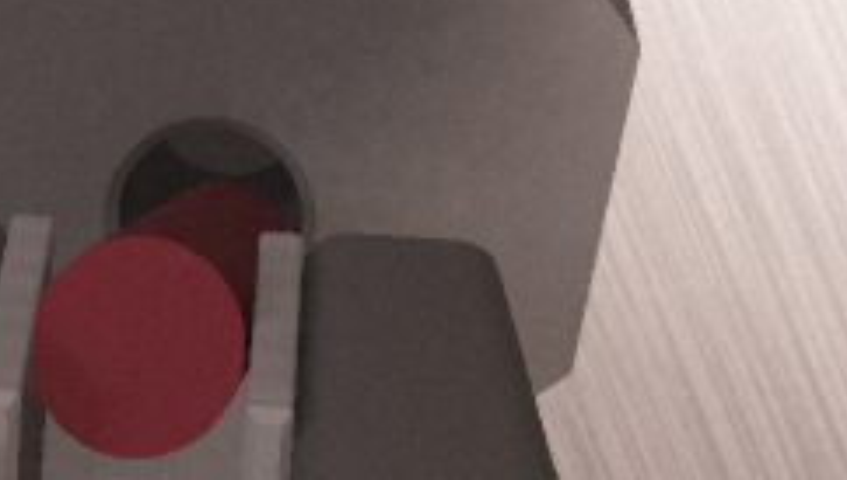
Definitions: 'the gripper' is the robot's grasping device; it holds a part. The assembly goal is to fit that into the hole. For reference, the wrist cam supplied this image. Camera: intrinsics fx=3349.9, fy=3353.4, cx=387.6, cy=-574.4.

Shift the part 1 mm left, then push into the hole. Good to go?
No. Swing the part's rear end 3° right and 15° farther from the camera, pivoting on its tip. Then make that move, and guide it straight in.
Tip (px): (220, 260)
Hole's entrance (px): (209, 221)
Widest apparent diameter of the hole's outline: 185 px
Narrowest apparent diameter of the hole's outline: 179 px
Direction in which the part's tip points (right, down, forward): [0.01, 0.19, 0.98]
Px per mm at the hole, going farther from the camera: 14.7
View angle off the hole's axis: 19°
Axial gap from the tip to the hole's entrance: 5 mm
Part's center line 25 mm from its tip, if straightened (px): (195, 406)
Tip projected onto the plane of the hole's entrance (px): (224, 233)
